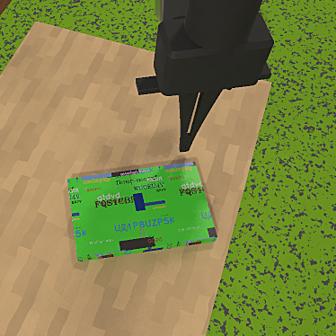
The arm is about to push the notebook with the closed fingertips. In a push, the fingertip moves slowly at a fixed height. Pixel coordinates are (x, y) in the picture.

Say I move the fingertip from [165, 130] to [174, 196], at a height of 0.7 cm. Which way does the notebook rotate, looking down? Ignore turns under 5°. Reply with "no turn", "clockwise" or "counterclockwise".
clockwise
